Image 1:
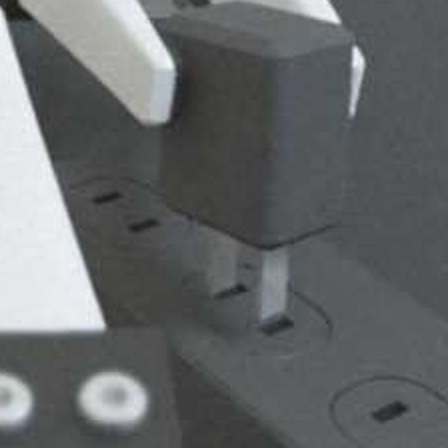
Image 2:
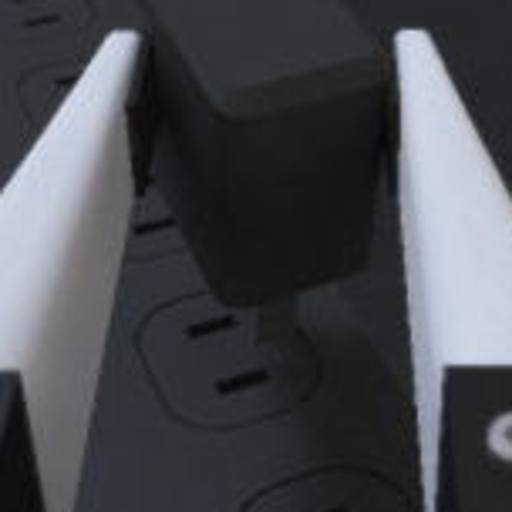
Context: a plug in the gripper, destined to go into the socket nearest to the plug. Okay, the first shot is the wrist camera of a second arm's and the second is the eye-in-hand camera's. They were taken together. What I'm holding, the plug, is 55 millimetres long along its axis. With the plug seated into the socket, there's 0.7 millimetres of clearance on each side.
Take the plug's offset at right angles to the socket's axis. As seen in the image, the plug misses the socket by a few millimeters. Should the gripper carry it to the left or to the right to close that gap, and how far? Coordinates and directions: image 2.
To the left, 4.7 mm
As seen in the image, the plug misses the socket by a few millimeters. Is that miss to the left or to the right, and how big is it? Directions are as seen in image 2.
To the right, 4.7 mm
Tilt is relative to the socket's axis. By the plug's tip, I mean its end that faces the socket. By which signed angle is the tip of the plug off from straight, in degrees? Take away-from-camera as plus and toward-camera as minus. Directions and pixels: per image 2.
+10°
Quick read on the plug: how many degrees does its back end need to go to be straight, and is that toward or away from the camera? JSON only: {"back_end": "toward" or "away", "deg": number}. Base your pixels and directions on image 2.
{"back_end": "away", "deg": 10}
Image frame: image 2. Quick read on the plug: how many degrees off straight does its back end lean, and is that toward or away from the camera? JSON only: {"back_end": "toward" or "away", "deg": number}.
{"back_end": "toward", "deg": 10}
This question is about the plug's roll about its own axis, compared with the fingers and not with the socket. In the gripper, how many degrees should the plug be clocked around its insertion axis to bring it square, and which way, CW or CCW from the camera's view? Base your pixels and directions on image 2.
25° CW
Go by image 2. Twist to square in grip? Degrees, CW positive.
+25°
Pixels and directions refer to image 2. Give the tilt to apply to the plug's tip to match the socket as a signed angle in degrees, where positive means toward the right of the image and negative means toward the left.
+3°
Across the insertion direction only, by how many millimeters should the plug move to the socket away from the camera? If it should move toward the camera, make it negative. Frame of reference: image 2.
-4.2 mm
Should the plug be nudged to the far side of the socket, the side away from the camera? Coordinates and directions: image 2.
No
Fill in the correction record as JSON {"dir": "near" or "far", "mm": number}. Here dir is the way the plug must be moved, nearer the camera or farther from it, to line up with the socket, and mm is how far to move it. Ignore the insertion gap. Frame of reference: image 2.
{"dir": "near", "mm": 4.2}
